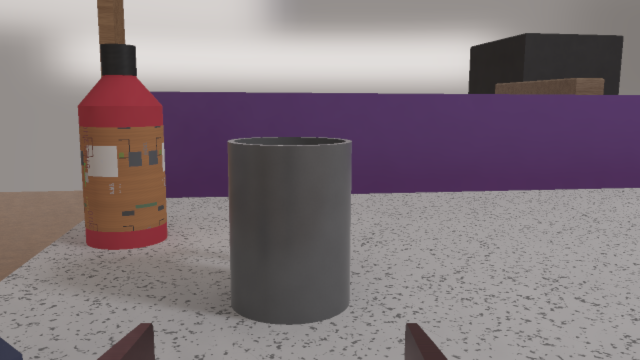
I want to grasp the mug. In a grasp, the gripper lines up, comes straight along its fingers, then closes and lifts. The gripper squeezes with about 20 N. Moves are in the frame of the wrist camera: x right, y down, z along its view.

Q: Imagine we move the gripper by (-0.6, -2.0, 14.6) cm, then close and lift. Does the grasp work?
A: Yes.

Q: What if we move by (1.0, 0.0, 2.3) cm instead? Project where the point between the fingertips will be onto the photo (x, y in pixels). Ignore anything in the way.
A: (315, 327)

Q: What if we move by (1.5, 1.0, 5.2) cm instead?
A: (326, 331)

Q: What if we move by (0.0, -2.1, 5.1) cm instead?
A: (289, 253)

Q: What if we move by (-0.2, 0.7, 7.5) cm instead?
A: (288, 309)

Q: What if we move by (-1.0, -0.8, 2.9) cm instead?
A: (258, 301)
